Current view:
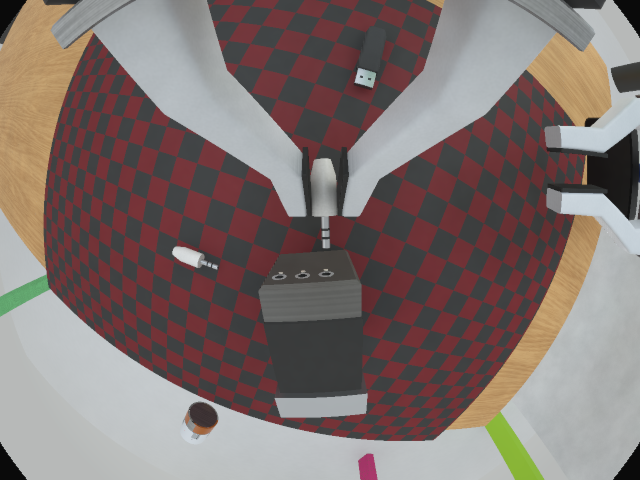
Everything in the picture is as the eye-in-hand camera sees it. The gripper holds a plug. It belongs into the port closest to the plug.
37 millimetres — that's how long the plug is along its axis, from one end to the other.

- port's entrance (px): (326, 274)
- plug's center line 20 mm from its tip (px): (324, 200)
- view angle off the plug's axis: 75.8 degrees
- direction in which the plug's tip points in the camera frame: [0.05, 0.98, 0.21]

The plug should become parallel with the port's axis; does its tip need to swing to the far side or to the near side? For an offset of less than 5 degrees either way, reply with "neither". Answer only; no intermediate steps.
neither

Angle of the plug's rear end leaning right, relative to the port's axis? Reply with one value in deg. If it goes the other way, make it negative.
+1.7

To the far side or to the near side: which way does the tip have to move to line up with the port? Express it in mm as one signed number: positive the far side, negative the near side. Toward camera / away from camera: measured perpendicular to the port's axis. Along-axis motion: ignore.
+1.1
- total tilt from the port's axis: 1.7 degrees
